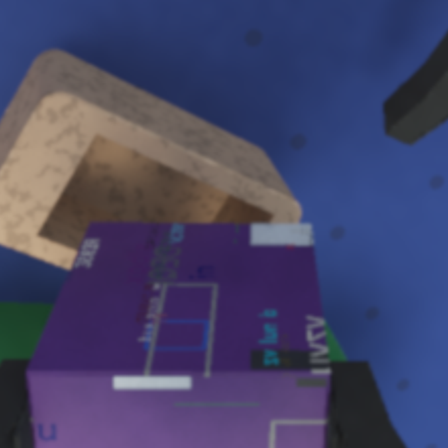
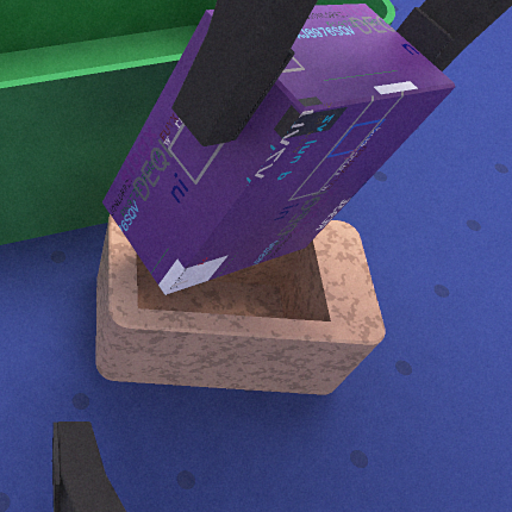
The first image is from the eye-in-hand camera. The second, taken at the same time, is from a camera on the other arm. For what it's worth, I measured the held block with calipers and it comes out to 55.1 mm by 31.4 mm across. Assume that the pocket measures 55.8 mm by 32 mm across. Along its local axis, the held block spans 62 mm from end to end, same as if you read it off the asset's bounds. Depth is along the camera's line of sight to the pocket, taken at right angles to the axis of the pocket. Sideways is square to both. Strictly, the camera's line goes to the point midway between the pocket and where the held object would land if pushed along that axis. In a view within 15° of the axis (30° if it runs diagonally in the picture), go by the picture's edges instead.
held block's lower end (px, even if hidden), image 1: (201, 276)
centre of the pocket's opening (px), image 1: (160, 224)
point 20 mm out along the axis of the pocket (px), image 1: (172, 263)
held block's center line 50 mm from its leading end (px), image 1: (185, 401)
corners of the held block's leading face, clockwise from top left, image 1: (93, 223), (307, 225), (303, 327), (99, 325)
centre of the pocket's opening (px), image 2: (228, 268)
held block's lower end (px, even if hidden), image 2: (206, 227)
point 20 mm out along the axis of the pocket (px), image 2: (247, 228)
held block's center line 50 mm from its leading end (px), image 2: (307, 91)
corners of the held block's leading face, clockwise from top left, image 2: (104, 205), (240, 174), (300, 248), (164, 293)
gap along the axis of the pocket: 17 mm
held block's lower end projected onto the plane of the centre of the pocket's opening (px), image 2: (193, 260)
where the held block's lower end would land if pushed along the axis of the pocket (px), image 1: (189, 244)
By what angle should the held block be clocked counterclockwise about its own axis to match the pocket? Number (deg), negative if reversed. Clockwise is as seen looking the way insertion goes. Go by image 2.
-31
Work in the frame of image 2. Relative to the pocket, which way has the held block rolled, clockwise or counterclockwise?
counterclockwise
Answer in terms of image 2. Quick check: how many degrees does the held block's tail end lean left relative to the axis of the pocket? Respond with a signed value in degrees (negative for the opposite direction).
-11
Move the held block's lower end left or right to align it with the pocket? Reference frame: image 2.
right
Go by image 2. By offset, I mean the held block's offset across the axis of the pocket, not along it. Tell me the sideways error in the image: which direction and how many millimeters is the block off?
Left, 10 mm
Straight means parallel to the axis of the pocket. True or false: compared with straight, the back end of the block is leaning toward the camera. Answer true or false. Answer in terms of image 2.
false
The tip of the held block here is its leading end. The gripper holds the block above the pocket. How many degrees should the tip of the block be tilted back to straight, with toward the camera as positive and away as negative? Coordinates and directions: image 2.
-11°
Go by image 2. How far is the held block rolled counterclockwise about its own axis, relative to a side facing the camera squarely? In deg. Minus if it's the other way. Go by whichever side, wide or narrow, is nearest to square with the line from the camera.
-27
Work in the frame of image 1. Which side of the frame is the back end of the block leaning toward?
Left
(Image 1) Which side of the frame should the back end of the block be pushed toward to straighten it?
Right
